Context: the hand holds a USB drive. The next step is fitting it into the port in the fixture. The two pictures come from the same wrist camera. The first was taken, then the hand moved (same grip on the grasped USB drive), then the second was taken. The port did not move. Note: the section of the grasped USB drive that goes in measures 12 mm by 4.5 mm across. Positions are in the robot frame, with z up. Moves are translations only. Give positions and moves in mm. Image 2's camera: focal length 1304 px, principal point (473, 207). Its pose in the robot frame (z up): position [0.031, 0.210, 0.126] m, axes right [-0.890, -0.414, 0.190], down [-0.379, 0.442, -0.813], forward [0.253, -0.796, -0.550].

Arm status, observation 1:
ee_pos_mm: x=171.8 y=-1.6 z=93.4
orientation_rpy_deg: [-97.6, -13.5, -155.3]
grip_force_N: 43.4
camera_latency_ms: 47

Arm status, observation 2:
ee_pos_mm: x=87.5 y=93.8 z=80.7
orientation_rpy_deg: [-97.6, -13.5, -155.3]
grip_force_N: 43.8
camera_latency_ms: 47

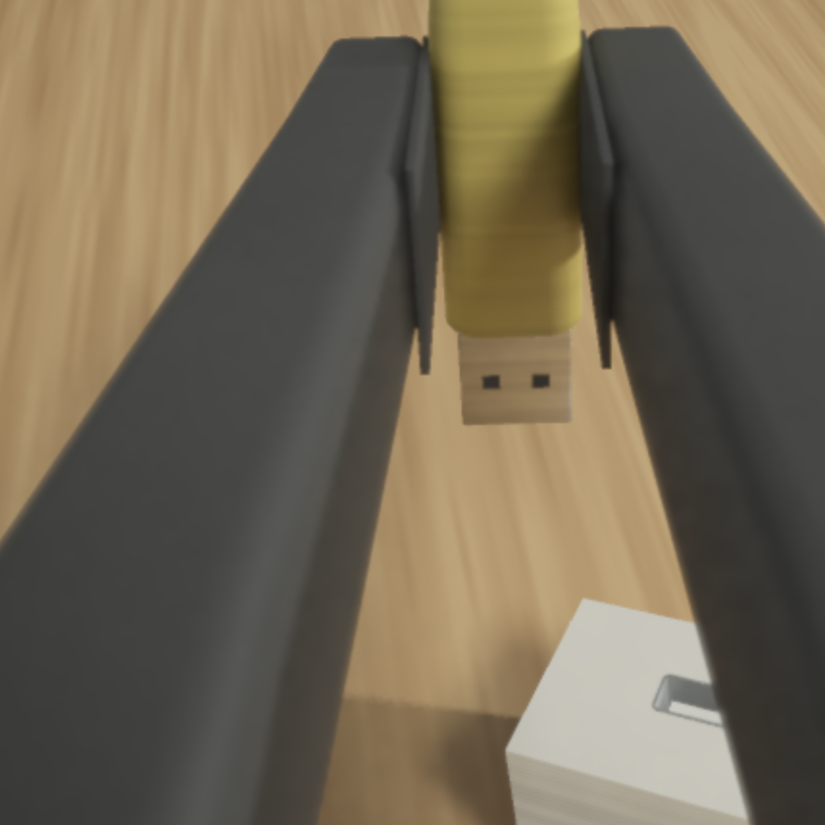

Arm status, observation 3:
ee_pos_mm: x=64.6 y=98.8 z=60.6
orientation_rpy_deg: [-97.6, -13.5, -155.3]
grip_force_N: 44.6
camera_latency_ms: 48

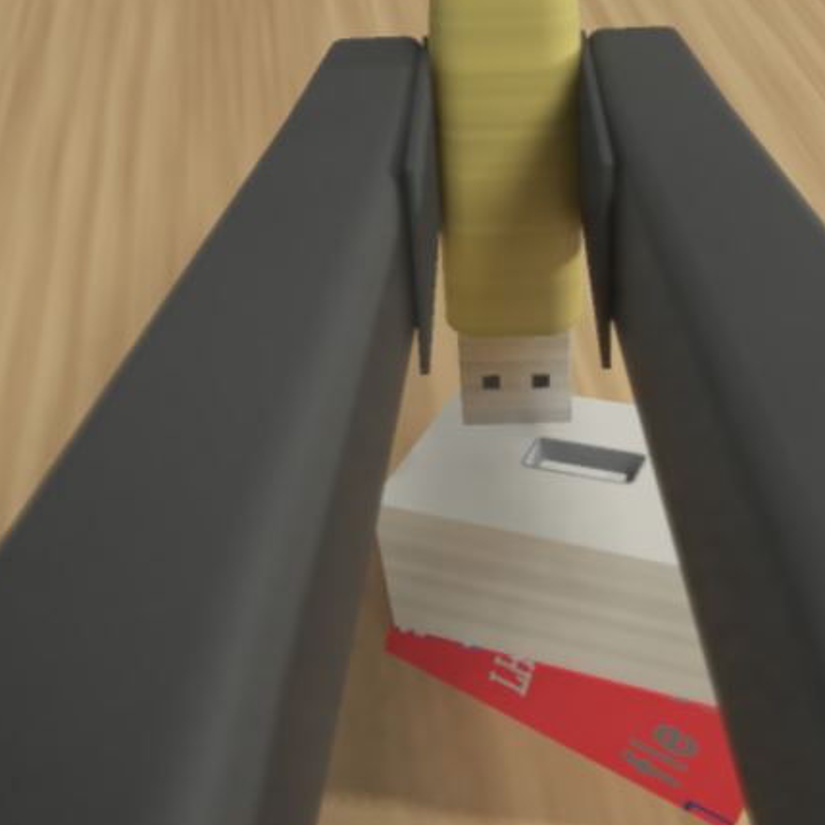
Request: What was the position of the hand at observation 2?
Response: x=87.5 y=93.8 z=80.7
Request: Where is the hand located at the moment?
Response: x=64.6 y=98.8 z=60.6
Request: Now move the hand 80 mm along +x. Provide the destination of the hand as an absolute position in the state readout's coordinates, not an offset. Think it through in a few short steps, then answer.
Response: Now at x=64.6 y=98.8 z=60.6
Move by x=80.0 y=0.0 z=0.0
x: 64.6 + 80.0 = 144.6
y: 98.8 + 0.0 = 98.8
z: 60.6 + 0.0 = 60.6
So: x=144.6 y=98.8 z=60.6
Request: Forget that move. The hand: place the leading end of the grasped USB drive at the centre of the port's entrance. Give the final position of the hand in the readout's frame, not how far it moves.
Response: x=55.9 y=99.0 z=58.7
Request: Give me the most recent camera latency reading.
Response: 48 ms
